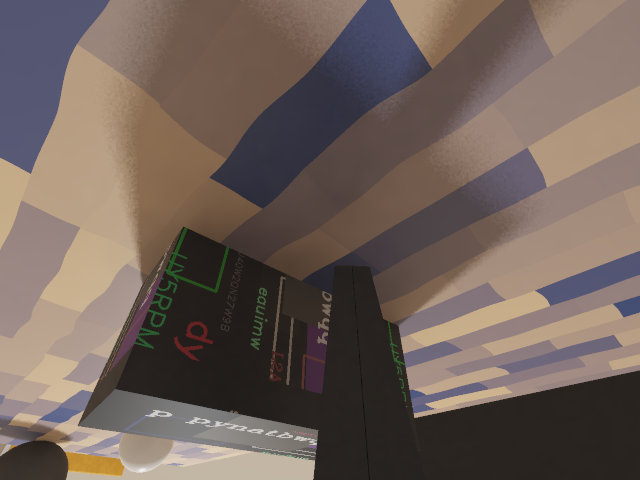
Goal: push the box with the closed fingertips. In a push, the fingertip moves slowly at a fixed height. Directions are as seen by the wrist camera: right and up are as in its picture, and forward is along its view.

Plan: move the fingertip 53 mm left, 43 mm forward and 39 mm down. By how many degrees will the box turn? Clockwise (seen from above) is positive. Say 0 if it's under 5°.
-48
